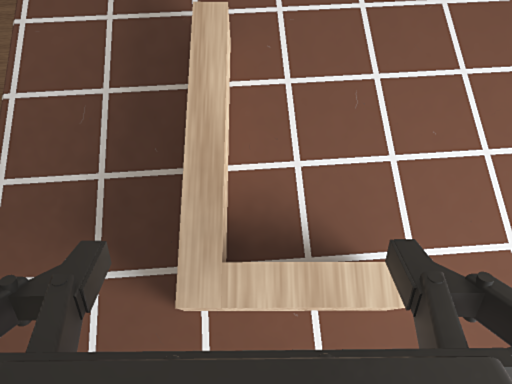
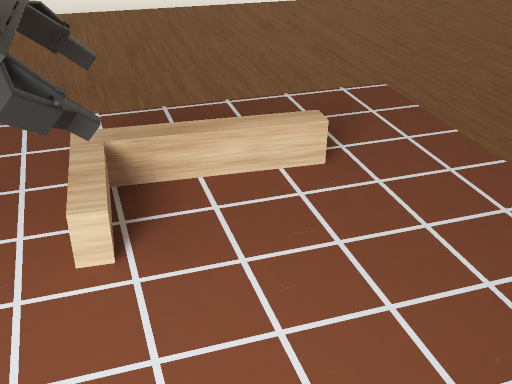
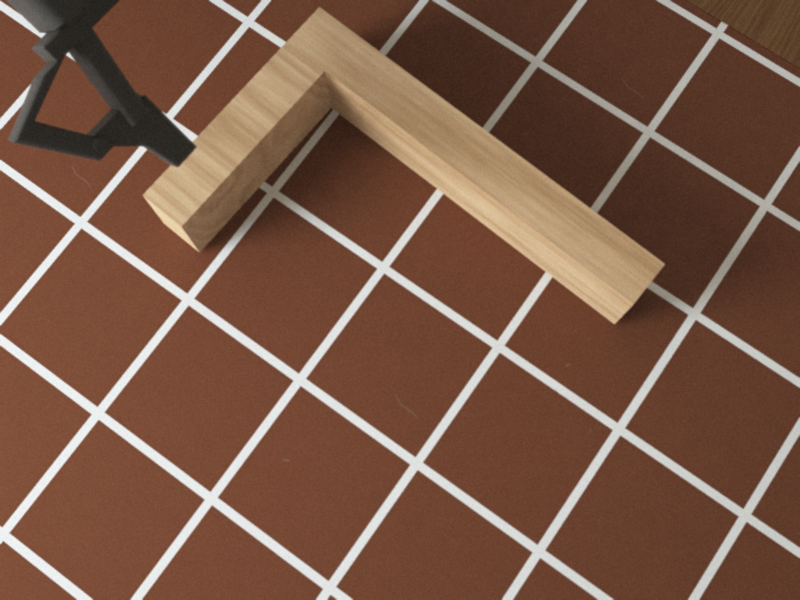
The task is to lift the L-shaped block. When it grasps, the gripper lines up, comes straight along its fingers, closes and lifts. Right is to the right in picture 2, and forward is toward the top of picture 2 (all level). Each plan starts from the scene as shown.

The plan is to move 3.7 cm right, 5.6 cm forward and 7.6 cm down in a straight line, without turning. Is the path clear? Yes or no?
No

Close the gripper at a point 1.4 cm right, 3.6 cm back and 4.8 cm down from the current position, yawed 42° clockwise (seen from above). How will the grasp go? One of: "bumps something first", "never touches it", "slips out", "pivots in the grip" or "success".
bumps something first

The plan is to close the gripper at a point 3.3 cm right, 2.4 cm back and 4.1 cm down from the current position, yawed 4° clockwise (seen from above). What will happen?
A finger hits the L-shaped block on the way in.

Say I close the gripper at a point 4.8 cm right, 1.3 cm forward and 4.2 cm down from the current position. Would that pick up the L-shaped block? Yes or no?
Yes

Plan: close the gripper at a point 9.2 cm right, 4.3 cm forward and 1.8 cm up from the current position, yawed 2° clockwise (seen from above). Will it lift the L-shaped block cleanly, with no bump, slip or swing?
No

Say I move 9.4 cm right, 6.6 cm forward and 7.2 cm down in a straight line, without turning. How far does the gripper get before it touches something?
About 11.3 cm
